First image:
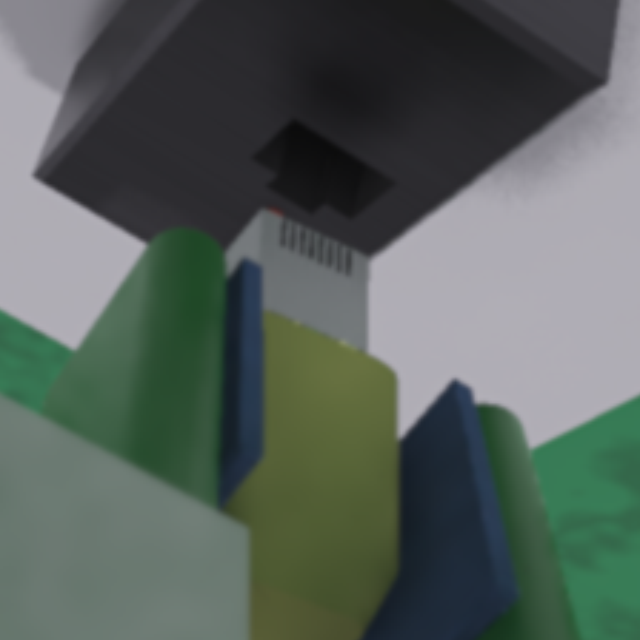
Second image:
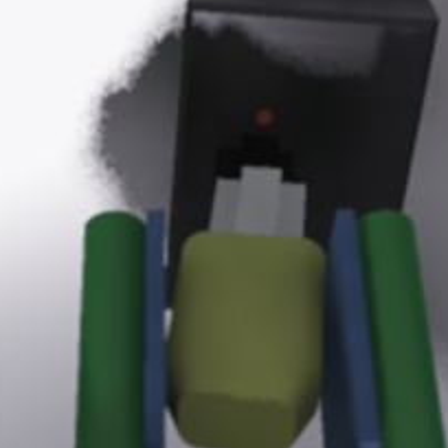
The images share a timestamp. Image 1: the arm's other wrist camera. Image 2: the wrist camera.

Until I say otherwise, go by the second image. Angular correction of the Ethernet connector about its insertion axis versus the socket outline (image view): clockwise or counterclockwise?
clockwise

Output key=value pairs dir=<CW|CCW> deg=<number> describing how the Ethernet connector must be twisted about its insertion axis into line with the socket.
dir=CW deg=4

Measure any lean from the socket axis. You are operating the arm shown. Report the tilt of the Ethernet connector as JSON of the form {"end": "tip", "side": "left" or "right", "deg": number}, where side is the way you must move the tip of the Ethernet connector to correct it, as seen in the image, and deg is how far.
{"end": "tip", "side": "left", "deg": 6}

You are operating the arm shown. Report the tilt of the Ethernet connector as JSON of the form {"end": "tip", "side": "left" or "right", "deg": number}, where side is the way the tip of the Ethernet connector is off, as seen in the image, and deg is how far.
{"end": "tip", "side": "right", "deg": 6}

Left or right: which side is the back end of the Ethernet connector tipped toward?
Left

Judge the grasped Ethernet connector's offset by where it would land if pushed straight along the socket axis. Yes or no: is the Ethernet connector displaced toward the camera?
Yes

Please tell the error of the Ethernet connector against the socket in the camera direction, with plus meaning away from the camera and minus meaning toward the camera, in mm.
-0.8 mm

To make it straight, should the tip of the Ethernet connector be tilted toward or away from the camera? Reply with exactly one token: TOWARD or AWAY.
AWAY

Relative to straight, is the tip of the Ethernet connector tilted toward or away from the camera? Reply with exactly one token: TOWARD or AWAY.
TOWARD

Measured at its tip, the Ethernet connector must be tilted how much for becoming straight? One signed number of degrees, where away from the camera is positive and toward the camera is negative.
+8°
